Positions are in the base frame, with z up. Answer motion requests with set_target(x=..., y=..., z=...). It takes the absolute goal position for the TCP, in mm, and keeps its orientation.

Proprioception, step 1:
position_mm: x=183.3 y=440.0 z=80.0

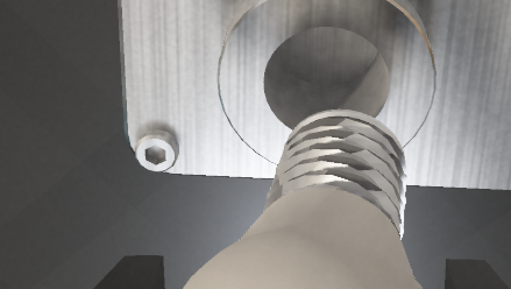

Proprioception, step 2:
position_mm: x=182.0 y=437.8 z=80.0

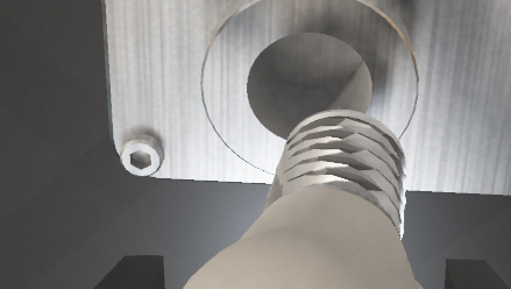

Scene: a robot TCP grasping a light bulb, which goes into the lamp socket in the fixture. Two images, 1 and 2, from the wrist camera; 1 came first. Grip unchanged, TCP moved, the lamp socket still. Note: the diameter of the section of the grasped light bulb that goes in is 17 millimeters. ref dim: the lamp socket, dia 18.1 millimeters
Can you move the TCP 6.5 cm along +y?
set_target(x=182.0, y=502.8, z=80.0)
